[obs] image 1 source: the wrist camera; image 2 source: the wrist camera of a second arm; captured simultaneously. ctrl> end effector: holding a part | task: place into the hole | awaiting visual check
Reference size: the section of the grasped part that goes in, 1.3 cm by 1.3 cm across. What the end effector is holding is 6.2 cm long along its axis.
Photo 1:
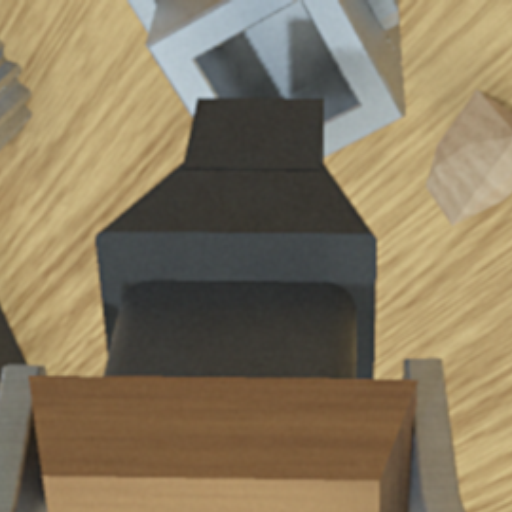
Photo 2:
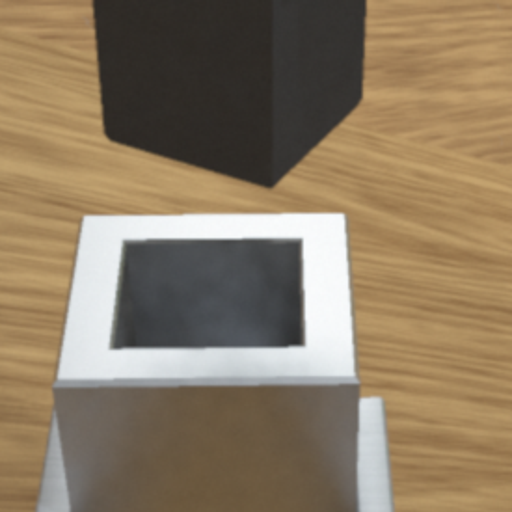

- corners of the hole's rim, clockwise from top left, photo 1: (194, 59), (299, 0), (359, 104), (256, 158)
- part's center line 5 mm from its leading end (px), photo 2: (234, 57)
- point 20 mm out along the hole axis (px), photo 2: (196, 35)

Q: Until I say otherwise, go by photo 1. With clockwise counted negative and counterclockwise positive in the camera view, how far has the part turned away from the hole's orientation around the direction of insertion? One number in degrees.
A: -29°

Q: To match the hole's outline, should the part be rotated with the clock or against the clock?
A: against
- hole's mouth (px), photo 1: (277, 82)

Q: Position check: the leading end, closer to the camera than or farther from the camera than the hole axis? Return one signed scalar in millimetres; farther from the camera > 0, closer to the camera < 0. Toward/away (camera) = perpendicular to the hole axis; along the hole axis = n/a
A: 3

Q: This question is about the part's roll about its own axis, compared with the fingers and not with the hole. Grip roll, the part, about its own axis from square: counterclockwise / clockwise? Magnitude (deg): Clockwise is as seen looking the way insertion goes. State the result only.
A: 0°
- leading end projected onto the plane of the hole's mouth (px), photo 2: (241, 276)
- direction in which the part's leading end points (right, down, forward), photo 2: [-0.02, 0.73, 0.68]
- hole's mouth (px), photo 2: (210, 290)

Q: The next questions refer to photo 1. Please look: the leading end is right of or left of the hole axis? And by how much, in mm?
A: left, 1 mm

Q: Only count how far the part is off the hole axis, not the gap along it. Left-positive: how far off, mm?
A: 1 mm
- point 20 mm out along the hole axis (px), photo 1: (269, 161)

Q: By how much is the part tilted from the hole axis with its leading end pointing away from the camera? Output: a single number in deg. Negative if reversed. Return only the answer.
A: -1
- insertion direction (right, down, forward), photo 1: [0.02, -0.62, 0.79]

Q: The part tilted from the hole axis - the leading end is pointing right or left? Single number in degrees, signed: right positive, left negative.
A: 1
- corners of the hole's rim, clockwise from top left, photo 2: (125, 240), (299, 239), (302, 345), (112, 347)
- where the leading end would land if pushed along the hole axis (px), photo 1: (267, 105)
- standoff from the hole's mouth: 13 mm
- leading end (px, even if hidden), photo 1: (262, 154)
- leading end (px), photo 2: (235, 124)
